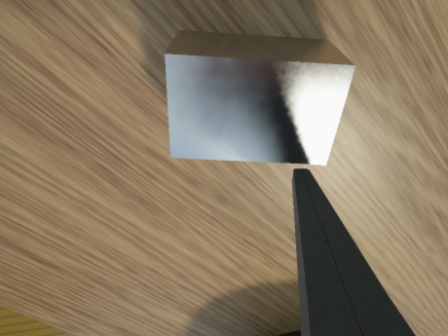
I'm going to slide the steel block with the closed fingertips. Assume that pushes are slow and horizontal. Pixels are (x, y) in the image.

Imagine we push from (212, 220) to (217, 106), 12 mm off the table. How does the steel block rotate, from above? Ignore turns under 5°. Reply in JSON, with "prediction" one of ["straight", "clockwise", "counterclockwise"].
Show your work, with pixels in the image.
In the image, it goes mostly up.
The center of mass is at (251, 96).
The push's line passes left of the center of mass.
Pushing up, left of the center of mass, turns it clockwise.
Answer: {"prediction": "clockwise"}
